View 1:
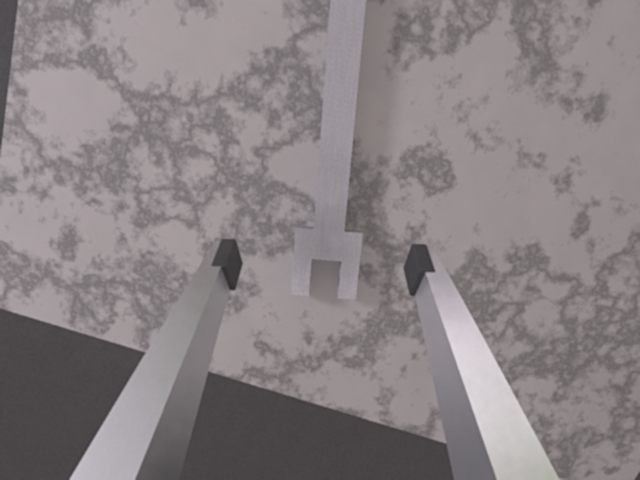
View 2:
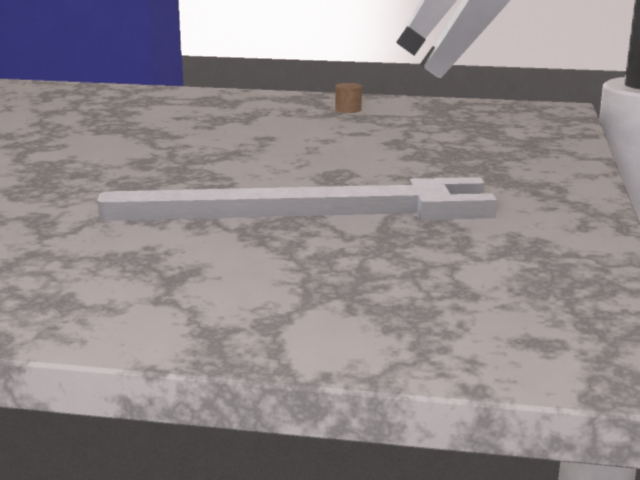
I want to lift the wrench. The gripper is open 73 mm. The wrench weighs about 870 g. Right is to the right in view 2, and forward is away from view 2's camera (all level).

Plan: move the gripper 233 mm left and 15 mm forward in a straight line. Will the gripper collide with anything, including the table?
No.
